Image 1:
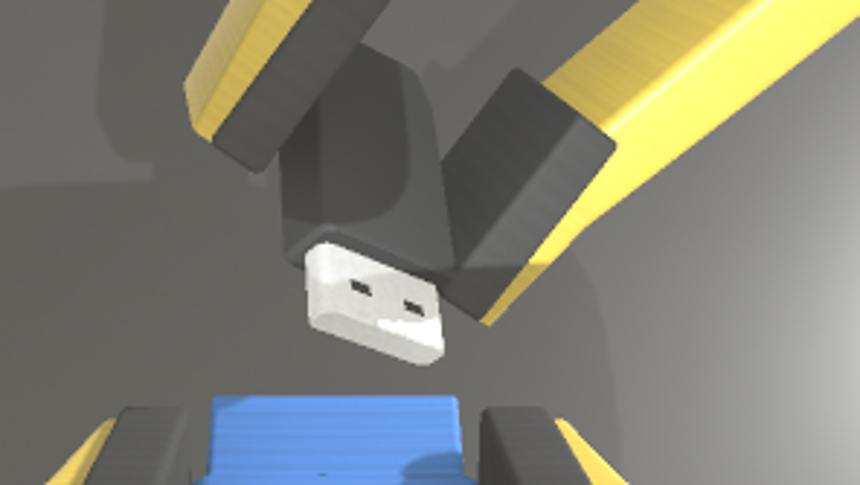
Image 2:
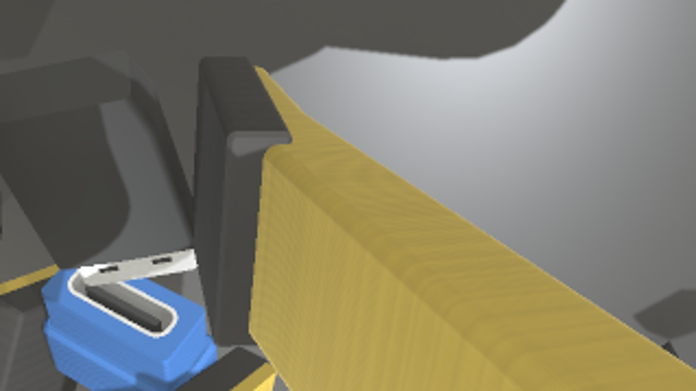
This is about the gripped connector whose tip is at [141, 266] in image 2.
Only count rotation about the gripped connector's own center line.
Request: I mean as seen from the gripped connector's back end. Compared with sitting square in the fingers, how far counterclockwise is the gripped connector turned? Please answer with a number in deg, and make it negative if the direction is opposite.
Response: 2

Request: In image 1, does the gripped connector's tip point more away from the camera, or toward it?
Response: toward
